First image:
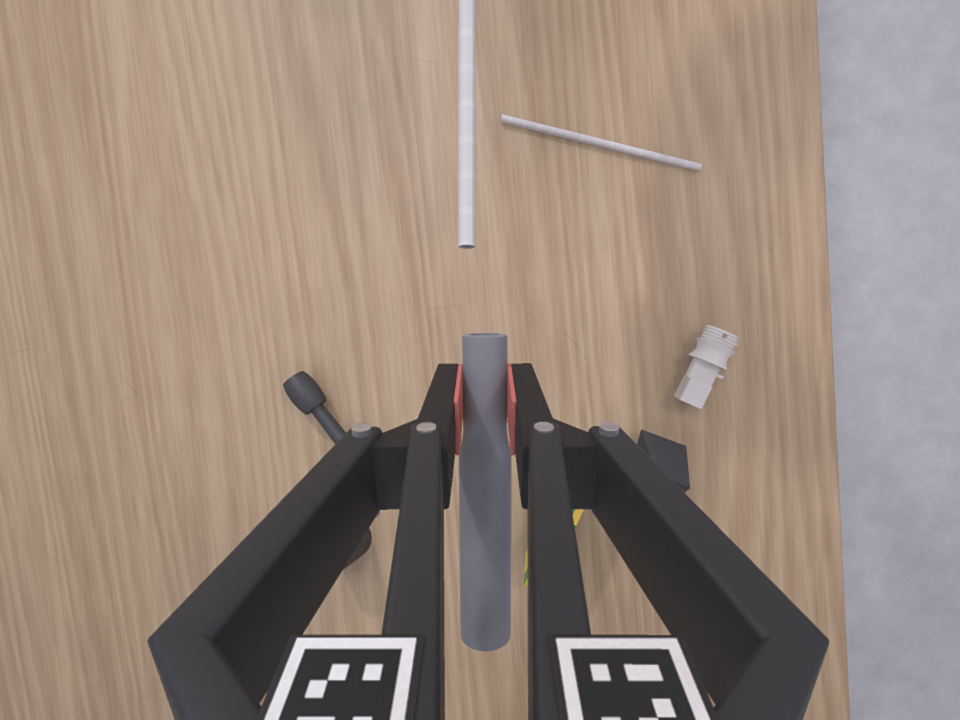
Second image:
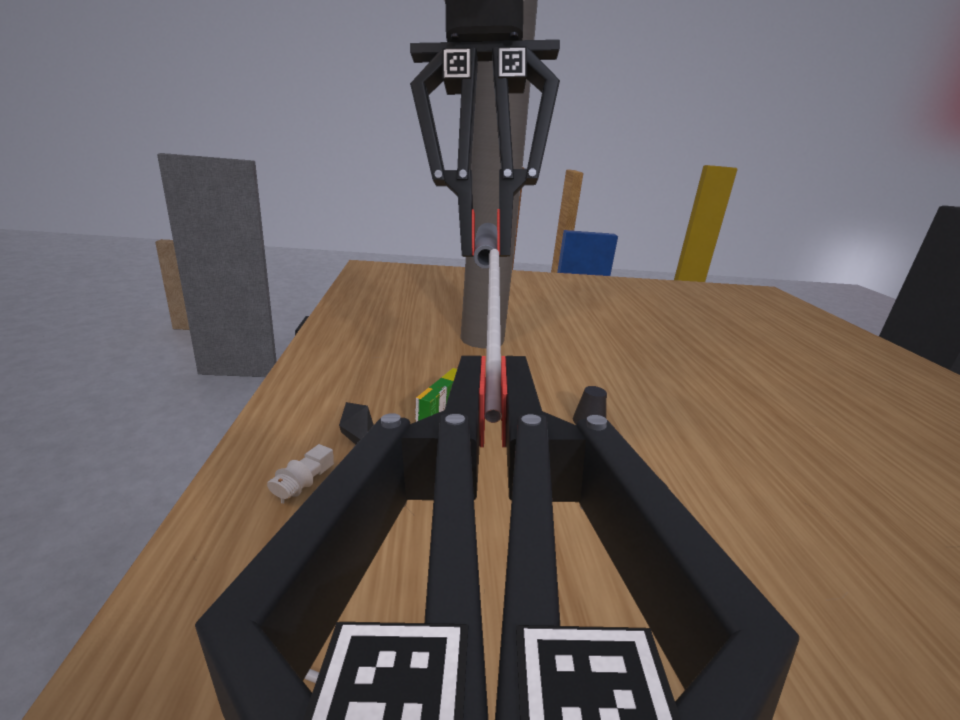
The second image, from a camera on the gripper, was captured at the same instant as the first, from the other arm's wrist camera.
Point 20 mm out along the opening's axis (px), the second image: [485, 263]
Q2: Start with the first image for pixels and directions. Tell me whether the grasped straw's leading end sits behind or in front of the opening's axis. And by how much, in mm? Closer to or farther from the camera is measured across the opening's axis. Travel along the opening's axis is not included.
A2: In front, 6.7 mm
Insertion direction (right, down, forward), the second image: [0.03, -0.38, 0.93]
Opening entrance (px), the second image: [485, 257]
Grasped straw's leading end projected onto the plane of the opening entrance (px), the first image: [467, 336]
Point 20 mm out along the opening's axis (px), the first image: [484, 271]
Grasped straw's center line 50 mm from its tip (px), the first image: [467, 83]
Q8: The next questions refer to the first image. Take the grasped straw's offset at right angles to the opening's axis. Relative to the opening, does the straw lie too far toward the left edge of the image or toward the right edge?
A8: It lies too far toward the left edge.
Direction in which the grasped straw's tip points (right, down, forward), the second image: [0.03, -0.52, 0.85]
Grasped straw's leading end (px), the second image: [494, 253]
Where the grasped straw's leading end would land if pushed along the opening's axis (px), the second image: [494, 245]
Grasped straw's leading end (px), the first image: [466, 246]
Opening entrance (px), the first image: [484, 334]
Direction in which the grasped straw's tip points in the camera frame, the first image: [0.00, 1.00, -0.03]
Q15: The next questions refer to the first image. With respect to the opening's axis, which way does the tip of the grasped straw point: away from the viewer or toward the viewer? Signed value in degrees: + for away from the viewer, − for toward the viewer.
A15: -9
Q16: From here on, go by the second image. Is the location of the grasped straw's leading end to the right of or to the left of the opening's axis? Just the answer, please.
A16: Right
